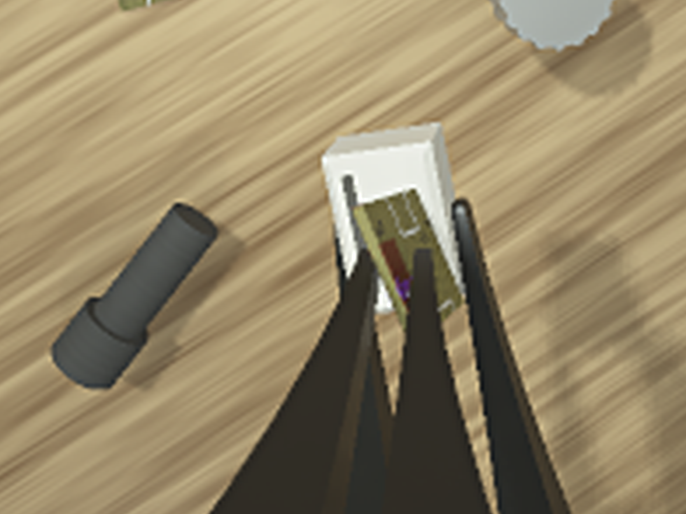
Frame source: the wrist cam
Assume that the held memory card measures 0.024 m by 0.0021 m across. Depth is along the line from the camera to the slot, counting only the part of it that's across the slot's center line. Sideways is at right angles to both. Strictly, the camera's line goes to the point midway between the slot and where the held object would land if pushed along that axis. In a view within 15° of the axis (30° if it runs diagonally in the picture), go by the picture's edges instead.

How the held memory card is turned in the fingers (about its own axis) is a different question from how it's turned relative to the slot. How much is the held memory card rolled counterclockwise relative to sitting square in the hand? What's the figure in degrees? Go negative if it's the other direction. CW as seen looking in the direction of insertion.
25
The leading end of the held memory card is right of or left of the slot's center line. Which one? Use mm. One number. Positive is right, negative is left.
14.9
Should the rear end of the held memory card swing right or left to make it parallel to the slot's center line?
right
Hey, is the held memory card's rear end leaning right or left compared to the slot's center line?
left
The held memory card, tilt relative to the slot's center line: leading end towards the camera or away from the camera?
away
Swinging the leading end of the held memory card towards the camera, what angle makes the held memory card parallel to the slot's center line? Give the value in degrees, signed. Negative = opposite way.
10
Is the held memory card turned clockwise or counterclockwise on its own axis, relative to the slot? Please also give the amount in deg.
17° counterclockwise
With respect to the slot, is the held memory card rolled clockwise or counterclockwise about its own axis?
counterclockwise
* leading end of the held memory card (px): (435, 246)
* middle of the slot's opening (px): (358, 232)
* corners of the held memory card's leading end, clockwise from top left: (406, 191), (415, 187), (465, 301), (455, 305)
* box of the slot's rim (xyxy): [340, 174, 376, 289]
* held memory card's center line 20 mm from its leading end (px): (406, 262)
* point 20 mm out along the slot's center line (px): (334, 274)
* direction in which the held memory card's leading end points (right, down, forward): [0.22, 0.02, 0.97]
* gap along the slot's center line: 3.8 mm
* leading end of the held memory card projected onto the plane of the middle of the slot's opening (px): (438, 238)
